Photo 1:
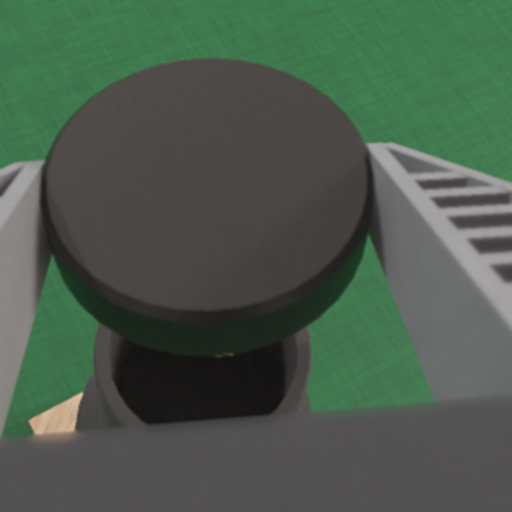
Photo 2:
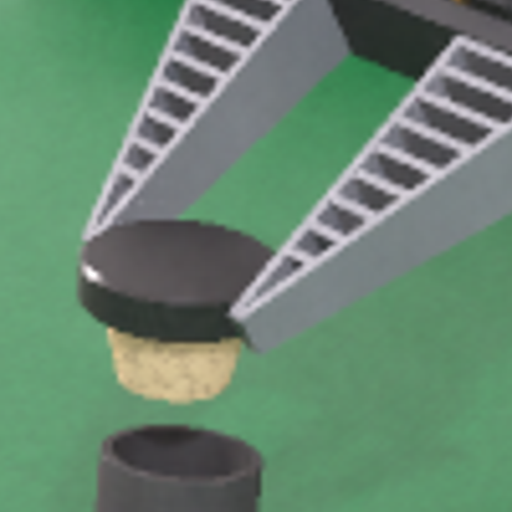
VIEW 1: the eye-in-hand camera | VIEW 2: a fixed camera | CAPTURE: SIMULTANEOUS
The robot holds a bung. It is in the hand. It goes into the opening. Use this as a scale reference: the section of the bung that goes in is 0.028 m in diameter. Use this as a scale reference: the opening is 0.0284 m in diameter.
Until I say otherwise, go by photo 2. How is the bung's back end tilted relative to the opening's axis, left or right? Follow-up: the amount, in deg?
Left, 1°

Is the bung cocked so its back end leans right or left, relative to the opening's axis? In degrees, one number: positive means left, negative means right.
1

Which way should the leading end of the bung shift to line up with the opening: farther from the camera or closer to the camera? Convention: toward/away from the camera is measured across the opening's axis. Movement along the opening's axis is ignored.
Farther

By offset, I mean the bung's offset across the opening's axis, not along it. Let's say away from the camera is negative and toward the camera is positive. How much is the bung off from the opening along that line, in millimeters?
+1.4 mm

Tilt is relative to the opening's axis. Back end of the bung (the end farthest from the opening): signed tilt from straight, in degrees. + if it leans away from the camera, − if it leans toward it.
-7°

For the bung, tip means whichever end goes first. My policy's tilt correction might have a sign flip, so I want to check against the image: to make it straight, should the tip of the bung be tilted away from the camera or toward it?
The tip should be tilted toward the camera.
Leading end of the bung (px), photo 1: [215, 283]
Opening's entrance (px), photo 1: [204, 349]
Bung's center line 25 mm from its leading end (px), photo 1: [209, 172]
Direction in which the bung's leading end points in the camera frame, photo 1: [-0.05, 0.60, 0.80]
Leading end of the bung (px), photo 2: [173, 375]
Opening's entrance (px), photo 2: [181, 452]
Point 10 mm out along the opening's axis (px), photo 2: [186, 405]
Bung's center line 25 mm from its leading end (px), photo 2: [180, 258]
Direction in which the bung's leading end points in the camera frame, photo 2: [-0.08, 0.84, 0.54]
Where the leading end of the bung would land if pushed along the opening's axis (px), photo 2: [167, 453]
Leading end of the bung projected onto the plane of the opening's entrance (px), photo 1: [210, 329]

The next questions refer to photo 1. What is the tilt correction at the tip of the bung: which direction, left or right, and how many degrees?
Left, 5°

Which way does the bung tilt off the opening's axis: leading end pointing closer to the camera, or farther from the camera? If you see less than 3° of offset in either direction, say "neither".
Closer

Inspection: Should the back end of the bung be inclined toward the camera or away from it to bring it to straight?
The back end should be inclined 5° toward the camera.

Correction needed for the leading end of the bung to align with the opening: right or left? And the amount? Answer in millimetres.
Left, 0.5 mm
